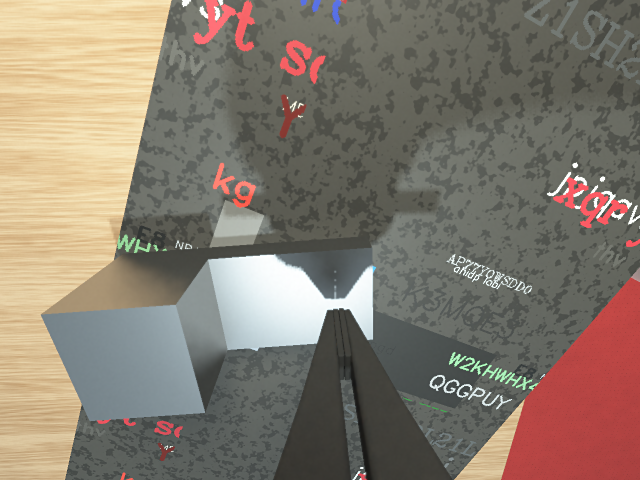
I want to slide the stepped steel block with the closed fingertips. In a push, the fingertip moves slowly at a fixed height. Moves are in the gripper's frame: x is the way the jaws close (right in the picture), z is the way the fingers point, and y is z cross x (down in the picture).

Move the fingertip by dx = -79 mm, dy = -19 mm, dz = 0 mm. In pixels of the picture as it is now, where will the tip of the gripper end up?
[148, 284]

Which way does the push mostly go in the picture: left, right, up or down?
left

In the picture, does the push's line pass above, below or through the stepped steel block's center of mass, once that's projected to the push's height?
Above it

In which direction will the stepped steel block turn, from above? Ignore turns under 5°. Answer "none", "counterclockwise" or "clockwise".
counterclockwise
